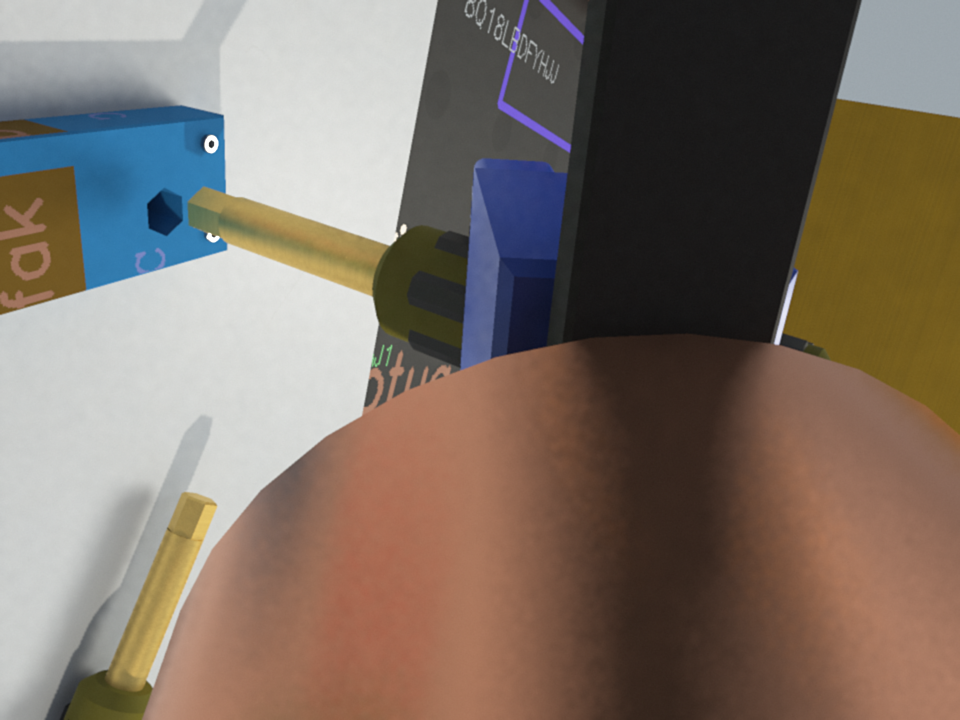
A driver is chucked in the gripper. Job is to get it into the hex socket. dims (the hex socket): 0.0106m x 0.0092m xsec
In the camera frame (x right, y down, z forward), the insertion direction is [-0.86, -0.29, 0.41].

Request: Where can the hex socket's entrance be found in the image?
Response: (165, 212)

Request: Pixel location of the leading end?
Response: (202, 208)

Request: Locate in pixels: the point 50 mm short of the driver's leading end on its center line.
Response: (397, 276)

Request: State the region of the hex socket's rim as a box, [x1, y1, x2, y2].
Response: [147, 188, 182, 235]

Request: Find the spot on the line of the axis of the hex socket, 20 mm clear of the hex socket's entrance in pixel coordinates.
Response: (235, 233)

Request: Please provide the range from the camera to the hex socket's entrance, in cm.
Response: 19.1 cm

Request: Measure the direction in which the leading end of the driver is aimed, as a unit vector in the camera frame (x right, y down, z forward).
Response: [-0.84, -0.32, 0.44]

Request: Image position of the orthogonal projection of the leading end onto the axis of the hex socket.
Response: (203, 224)

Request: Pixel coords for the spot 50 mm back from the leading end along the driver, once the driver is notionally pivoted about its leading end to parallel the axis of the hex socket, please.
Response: (403, 269)

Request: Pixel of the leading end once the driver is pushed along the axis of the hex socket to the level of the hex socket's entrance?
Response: (164, 197)

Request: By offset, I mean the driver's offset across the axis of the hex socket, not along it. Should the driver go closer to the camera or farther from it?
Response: Farther

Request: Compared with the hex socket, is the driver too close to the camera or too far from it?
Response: Too close

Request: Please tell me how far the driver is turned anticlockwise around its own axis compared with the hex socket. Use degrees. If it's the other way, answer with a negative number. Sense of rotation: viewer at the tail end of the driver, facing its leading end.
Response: +2

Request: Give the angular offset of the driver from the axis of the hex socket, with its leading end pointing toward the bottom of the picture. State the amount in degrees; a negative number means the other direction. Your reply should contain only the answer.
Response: -2

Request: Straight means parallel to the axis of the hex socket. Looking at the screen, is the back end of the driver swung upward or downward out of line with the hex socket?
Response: downward

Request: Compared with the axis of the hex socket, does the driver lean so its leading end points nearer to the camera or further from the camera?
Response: further

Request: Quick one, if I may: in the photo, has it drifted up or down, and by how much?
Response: Up, 2.9 mm

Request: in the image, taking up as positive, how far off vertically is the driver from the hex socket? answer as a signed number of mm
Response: +2.9 mm
